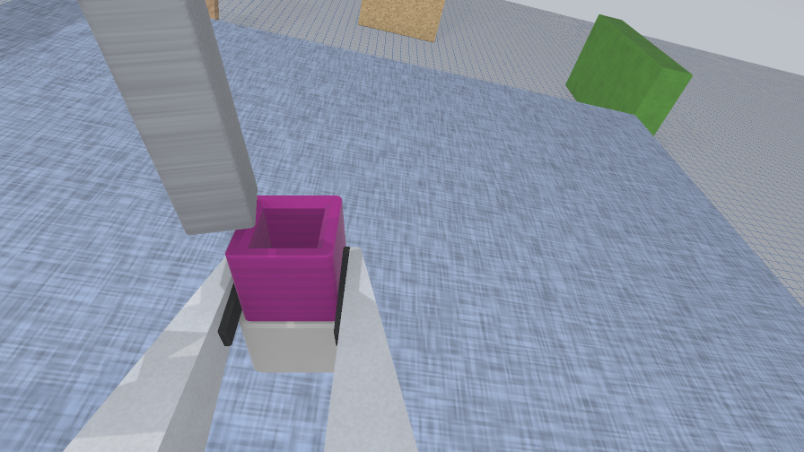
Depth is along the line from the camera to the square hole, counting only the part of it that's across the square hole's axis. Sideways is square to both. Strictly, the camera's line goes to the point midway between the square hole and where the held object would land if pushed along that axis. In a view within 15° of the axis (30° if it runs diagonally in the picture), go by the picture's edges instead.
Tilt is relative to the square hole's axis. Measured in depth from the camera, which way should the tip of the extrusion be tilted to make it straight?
Toward the camera

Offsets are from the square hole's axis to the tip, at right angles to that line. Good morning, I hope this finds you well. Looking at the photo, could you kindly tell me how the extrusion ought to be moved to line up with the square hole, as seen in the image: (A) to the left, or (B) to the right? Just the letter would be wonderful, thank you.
B

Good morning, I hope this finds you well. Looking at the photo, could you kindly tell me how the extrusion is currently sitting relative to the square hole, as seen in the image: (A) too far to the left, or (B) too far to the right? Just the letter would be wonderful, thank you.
A

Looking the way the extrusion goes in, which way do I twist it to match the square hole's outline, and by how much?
Clockwise, 10°

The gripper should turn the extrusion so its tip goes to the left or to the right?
So the tip goes to the left.

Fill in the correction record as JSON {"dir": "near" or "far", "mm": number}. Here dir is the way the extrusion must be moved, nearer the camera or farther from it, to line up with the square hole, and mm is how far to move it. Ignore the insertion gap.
{"dir": "near", "mm": 7.2}
